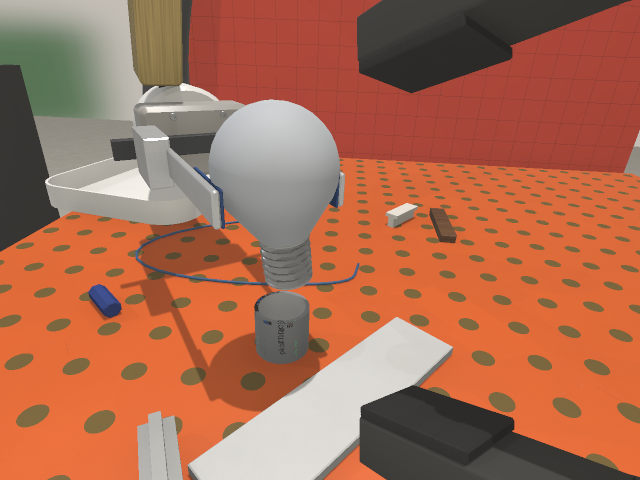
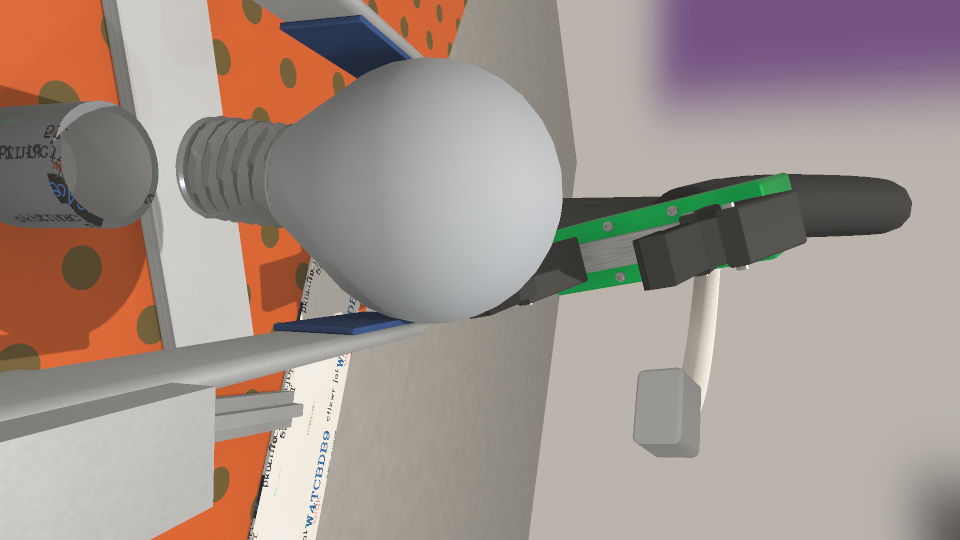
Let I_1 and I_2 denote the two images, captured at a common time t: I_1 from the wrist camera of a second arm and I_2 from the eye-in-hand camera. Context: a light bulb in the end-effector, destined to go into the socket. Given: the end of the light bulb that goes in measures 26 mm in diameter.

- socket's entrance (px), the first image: (282, 306)
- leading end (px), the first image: (289, 276)
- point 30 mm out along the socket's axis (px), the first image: (281, 259)
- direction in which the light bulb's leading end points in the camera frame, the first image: [0.07, 0.87, 0.49]
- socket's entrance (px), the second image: (110, 165)
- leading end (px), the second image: (210, 167)
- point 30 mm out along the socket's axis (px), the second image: (211, 162)
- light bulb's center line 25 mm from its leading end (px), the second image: (297, 177)
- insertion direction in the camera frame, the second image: [-0.96, -0.02, 0.28]
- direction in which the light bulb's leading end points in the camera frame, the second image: [-0.95, -0.14, 0.27]
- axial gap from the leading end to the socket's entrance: 23.3 mm
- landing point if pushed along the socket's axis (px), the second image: (135, 169)
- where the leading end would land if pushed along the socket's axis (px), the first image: (288, 313)
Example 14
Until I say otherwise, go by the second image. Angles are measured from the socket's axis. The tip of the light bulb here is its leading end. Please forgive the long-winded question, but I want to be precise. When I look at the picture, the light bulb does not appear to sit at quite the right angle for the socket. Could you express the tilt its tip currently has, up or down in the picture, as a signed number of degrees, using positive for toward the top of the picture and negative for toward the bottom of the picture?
+7°
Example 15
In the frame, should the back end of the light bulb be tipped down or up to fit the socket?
up
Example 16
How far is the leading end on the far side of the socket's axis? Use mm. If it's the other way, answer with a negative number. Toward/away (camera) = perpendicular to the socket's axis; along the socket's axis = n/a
7.8
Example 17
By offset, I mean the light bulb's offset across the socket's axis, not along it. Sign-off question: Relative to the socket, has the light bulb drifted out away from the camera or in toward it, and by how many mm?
Out away from the camera, 7.8 mm
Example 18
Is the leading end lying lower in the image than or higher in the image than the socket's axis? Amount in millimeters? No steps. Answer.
1.1 mm lower
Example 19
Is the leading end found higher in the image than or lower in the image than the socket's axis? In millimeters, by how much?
1.1 mm lower
